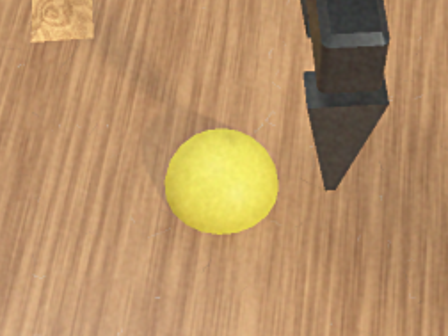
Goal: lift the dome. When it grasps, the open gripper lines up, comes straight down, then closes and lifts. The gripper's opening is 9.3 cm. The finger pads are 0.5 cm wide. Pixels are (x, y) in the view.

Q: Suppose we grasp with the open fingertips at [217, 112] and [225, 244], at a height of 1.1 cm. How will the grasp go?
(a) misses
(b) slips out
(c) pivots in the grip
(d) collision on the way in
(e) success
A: e
